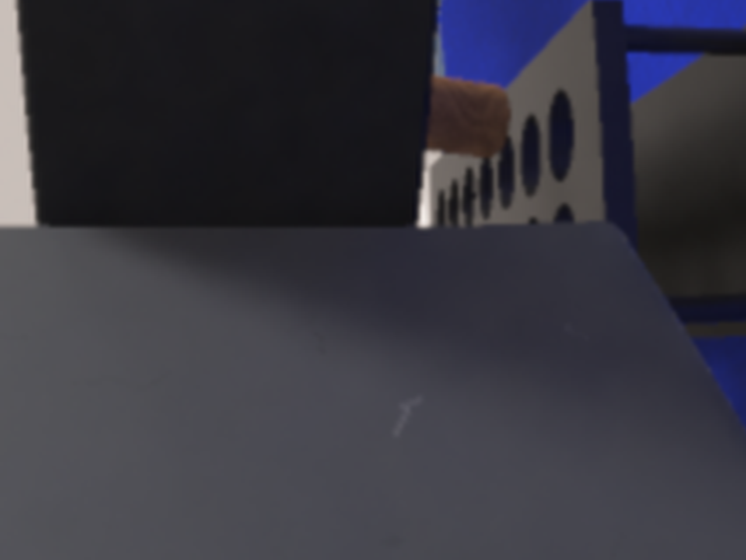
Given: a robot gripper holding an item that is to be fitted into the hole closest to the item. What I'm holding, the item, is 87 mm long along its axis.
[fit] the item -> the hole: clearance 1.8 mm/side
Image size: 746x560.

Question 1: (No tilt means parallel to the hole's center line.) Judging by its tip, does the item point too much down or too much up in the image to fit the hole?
down
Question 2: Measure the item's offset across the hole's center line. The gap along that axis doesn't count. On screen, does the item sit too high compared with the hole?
Yes
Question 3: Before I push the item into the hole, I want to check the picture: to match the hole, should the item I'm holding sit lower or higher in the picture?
lower
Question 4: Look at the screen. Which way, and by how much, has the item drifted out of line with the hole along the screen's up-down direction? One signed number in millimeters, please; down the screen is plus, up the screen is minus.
-3 mm
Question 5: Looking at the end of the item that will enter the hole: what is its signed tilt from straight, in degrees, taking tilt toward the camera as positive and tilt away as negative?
-18°
